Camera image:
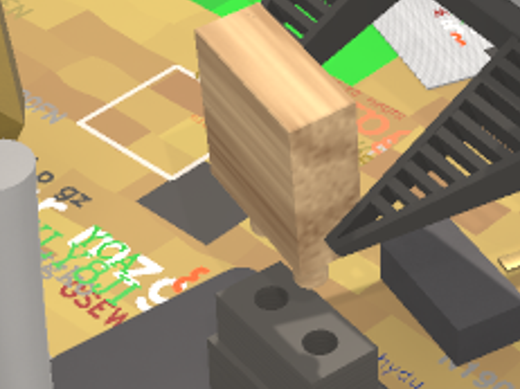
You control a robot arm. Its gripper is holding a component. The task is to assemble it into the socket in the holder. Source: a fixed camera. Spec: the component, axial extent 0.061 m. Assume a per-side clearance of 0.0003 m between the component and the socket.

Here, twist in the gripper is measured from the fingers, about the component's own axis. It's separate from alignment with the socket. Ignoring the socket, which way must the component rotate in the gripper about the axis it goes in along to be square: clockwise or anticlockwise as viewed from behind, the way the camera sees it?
anticlockwise
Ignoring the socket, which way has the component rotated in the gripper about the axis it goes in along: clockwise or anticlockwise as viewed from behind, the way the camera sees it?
clockwise
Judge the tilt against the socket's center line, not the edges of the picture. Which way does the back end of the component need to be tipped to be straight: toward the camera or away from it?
The back end needs to be tipped away from the camera.
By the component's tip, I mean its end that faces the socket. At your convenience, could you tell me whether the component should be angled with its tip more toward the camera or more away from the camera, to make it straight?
Toward
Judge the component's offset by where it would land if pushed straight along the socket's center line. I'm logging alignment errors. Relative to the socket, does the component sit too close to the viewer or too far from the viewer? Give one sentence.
It sits too far from the viewer.
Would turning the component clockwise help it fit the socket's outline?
No.
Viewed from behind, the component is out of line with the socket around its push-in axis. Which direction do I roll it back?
Counterclockwise
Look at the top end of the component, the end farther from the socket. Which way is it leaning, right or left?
Left
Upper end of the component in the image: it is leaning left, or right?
left
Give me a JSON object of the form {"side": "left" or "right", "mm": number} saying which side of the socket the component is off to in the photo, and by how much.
{"side": "left", "mm": 1.1}
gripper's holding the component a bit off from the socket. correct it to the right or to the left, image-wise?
to the right
